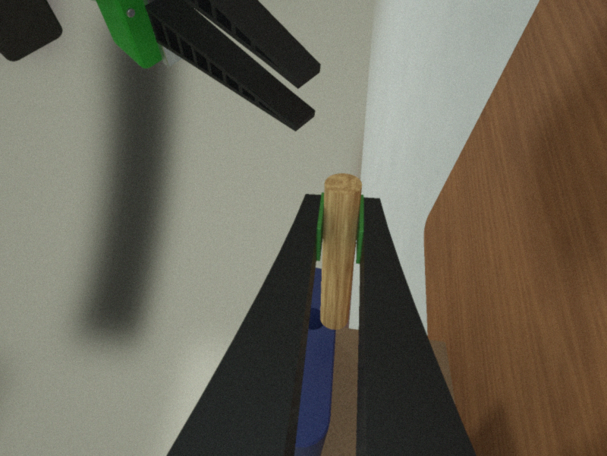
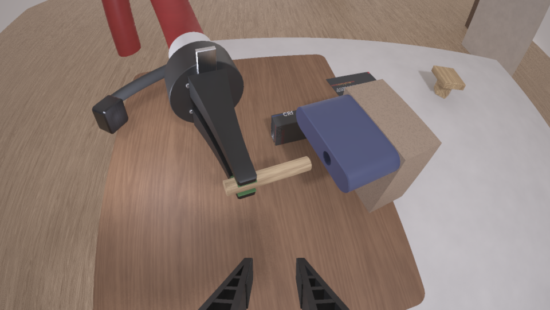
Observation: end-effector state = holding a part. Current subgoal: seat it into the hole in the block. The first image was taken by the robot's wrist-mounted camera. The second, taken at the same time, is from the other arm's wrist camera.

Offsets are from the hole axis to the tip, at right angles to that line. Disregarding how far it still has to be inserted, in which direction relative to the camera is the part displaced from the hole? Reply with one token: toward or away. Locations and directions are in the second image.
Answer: away
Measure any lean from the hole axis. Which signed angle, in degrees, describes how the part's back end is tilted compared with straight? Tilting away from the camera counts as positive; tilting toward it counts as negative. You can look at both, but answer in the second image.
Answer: -5°
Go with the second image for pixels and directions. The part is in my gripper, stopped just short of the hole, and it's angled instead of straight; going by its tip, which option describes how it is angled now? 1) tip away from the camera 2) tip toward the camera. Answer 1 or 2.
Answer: 1
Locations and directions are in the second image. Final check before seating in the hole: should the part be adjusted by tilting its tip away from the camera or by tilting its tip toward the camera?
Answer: It should be adjusted by tilting its tip 5° toward the camera.
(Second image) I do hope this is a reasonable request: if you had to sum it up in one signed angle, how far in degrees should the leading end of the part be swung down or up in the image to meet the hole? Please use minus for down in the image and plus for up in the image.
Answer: +2°
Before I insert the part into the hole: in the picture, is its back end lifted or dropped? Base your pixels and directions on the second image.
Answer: Lifted
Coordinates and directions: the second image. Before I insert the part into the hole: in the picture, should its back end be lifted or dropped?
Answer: Dropped
